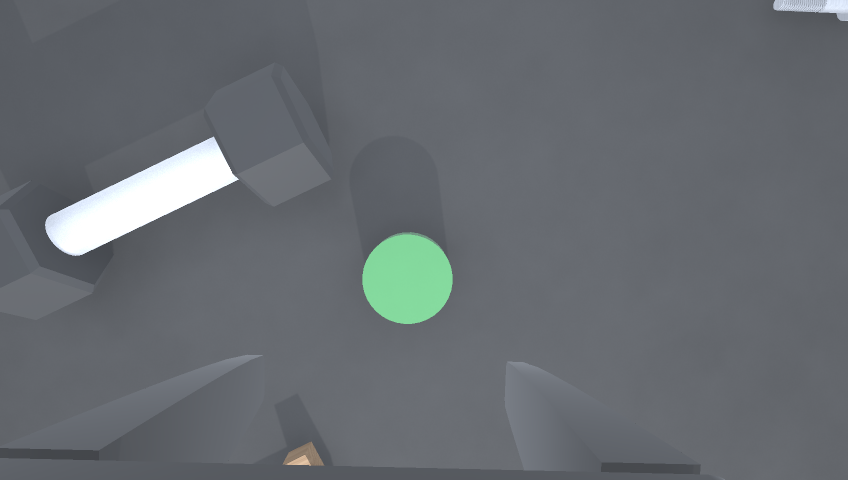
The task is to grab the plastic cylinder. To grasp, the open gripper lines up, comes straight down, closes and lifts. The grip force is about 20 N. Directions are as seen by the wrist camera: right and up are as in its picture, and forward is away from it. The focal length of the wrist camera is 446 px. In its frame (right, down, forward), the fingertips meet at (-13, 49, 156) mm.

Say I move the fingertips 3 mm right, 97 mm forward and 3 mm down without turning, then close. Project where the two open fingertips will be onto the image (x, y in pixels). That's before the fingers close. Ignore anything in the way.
(331, 330) and (479, 334)

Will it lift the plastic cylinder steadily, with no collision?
No

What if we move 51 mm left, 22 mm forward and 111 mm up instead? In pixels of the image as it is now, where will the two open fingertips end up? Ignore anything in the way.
(156, 81) and (367, 88)

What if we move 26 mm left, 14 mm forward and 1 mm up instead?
(210, 362) and (431, 368)

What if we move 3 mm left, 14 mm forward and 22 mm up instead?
(270, 307) and (491, 314)

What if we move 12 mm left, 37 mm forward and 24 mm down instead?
(267, 406) and (461, 411)
